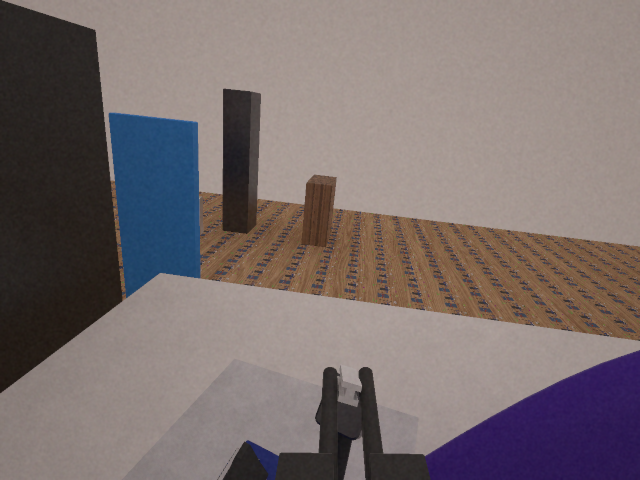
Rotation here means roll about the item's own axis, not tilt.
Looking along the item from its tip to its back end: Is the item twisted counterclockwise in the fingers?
yes
